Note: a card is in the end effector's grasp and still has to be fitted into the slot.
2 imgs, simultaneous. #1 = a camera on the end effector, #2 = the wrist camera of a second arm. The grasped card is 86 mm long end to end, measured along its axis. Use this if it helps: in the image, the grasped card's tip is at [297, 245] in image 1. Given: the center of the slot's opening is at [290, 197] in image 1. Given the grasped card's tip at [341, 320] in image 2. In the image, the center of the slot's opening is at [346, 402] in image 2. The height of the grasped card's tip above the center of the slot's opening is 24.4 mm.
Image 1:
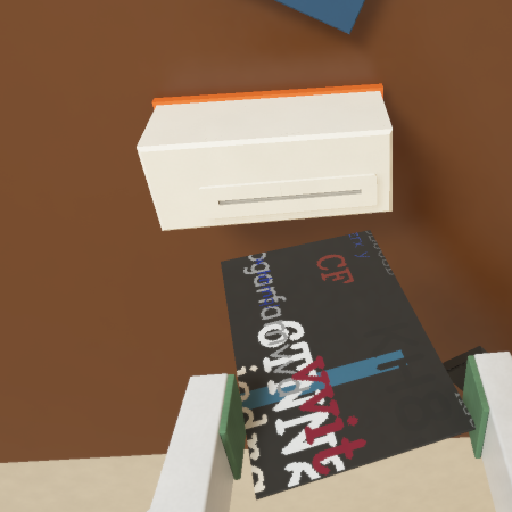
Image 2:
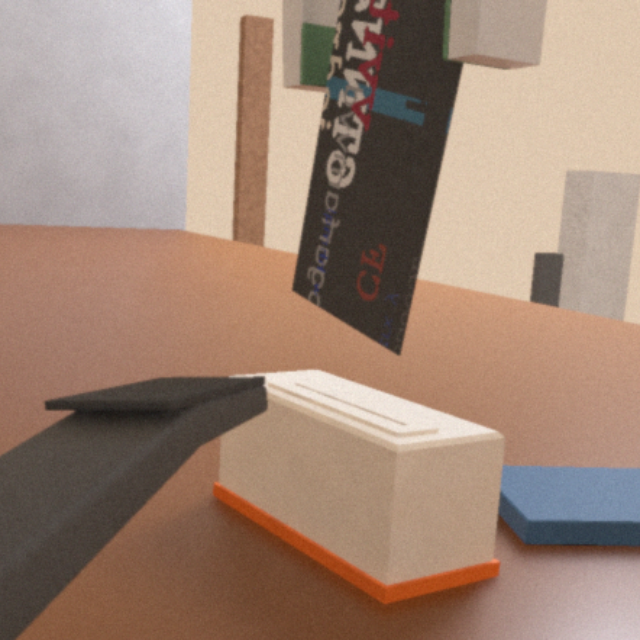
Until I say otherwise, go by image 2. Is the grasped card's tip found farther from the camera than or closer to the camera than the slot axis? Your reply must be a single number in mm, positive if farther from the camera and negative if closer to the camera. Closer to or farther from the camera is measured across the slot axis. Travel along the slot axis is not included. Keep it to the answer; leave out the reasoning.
-4.4

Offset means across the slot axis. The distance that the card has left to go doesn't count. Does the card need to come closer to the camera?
No.

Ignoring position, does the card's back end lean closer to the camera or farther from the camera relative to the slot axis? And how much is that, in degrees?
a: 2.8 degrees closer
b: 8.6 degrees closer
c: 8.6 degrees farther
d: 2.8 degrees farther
b

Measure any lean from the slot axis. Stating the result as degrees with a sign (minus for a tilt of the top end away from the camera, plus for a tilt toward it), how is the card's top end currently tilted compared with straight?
+8.6°

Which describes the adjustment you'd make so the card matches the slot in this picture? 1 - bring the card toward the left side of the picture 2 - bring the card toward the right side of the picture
2

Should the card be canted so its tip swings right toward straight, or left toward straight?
Right

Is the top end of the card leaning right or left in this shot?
Right.
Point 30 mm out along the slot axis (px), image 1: [290, 245]
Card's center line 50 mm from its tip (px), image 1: [333, 348]
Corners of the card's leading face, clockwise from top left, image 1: [224, 260], [366, 230], [366, 232], [225, 262]
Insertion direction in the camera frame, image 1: [-0.12, -0.58, 0.80]
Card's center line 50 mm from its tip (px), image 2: [376, 140]
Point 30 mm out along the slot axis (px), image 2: [352, 299]
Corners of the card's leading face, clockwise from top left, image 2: [293, 292], [296, 292], [397, 353], [394, 354]
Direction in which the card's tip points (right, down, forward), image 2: [-0.17, 0.92, 0.35]
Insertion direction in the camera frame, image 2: [-0.06, 0.98, 0.21]
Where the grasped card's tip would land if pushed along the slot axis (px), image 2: [336, 405]
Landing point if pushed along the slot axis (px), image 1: [297, 207]
